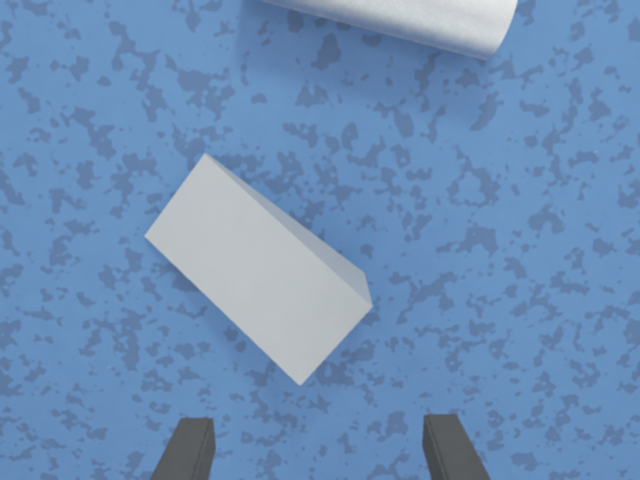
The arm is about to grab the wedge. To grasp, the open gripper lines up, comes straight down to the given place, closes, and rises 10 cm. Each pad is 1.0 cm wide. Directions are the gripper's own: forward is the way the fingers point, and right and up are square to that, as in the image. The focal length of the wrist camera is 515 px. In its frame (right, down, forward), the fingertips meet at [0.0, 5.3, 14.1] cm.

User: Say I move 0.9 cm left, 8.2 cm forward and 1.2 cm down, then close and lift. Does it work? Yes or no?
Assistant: No

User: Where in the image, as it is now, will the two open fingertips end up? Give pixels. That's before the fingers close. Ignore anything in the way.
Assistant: [231, 329] and [363, 327]

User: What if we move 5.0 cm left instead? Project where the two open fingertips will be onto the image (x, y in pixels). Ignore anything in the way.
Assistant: [32, 435] and [240, 432]

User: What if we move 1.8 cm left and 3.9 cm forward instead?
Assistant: [181, 358] and [347, 355]

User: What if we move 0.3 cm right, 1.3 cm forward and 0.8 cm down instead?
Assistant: [234, 424] and [422, 421]

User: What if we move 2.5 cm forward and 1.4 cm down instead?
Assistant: [232, 416] and [405, 413]

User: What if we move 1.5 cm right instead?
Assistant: [271, 432] and [478, 429]
